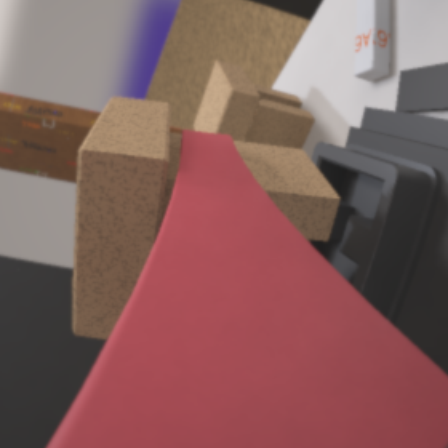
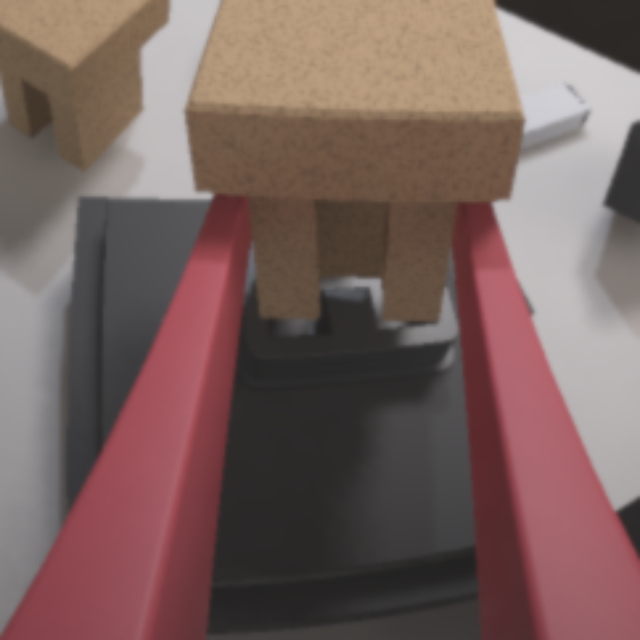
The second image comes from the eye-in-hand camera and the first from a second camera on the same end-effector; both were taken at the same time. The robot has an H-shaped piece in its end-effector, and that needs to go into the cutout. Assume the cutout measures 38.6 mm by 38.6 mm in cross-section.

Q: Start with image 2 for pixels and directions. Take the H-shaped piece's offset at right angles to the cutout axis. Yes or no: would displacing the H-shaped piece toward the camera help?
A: No
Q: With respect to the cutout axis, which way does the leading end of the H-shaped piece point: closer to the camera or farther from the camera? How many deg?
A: 7 deg closer
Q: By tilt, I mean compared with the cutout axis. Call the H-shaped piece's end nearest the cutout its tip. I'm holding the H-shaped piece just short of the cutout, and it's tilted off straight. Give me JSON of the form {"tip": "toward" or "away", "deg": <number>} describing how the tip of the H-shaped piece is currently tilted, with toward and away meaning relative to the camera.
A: {"tip": "toward", "deg": 7}
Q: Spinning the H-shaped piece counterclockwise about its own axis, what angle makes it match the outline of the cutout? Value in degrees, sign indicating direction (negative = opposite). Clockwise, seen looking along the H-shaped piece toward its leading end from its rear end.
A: 12
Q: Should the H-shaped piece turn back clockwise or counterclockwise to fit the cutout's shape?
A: counterclockwise
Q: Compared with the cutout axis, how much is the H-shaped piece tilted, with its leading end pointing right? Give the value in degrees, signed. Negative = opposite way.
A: 9
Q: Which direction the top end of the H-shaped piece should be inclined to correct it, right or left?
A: It should be inclined to the right.
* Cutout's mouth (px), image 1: [331, 226]
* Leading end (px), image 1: [304, 228]
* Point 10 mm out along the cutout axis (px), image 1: [305, 221]
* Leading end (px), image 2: [351, 255]
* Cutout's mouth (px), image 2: [340, 261]
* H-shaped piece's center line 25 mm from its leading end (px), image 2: [353, 177]
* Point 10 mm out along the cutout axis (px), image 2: [346, 239]
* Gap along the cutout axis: 13.9 mm
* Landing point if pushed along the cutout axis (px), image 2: [343, 285]
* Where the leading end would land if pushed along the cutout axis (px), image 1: [341, 234]
